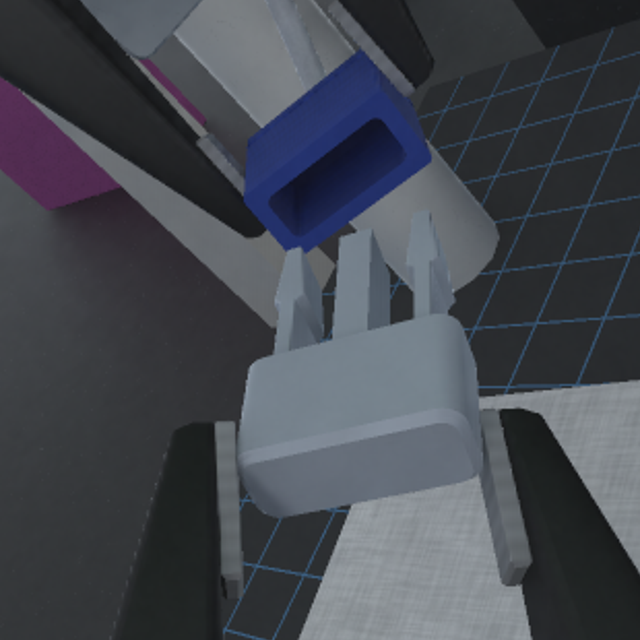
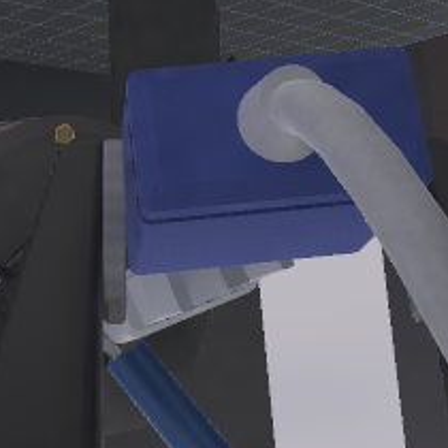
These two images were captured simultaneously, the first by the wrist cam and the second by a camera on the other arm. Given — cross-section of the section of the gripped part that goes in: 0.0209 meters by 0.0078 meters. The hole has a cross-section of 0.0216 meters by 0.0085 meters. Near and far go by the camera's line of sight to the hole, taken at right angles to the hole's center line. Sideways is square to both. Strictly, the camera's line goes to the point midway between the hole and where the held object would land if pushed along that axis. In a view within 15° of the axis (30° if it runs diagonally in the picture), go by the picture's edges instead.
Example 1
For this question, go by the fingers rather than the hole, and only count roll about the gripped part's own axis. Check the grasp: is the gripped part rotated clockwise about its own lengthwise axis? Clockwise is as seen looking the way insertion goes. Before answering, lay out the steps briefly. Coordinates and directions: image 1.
Across its tip, its midline runs from (297, 274) to (437, 234)
Square in the fingers, that would run from (292, 251) to (439, 258)
So it's rolled about 22° counterclockwise
Answer: No
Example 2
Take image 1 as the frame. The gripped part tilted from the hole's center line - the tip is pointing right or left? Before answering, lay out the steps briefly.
Tip at (365, 254)
30 mm back along its center line: (358, 415)
If it were straight, that would be at (385, 373)
The difference has a component of 33.7 px left
At about 9.49 px/mm, that's 33.7 / 9.49 = 3.6 mm
Its rear end leans asin(3.6 / 30) = 7° that way, so its tip points right
Answer: Right
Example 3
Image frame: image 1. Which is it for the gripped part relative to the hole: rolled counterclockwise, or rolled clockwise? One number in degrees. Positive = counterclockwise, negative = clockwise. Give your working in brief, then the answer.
Across its tip, its midline runs from (297, 274) to (437, 234)
Matched to the hole, that would run from (307, 289) to (428, 217)
So it's rolled about 17° clockwise
Answer: -17
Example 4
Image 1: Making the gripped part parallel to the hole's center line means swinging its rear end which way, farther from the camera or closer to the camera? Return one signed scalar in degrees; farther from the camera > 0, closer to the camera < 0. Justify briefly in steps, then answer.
If it were straight, the gripped part would be seen about 25° from end-on
It's seen about 35° from end-on
Its rear end leans 35 - 25 = 10° farther from the camera, so its tip points closer to the camera
Answer: -10
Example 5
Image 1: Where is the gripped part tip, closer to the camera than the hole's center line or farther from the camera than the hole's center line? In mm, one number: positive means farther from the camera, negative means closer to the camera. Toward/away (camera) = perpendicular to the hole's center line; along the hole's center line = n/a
-1.3
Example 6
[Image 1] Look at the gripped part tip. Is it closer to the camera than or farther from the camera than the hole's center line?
Closer
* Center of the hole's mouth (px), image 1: (336, 179)
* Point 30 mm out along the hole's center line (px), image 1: (347, 261)
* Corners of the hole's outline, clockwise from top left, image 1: (264, 201), (377, 113), (410, 157), (297, 240)
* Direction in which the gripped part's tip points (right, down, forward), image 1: [0.12, -0.70, 0.70]
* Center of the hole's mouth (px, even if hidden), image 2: (239, 206)
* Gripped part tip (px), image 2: (228, 263)
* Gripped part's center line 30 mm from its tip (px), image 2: (172, 288)
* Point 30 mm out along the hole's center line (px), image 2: (211, 262)
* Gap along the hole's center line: 31.7 mm
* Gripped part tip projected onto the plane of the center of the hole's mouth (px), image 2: (262, 203)
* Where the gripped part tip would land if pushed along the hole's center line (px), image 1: (351, 168)
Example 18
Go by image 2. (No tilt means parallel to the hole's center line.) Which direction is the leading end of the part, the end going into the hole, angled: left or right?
right
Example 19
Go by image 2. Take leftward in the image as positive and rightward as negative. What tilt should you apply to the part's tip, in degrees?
12°
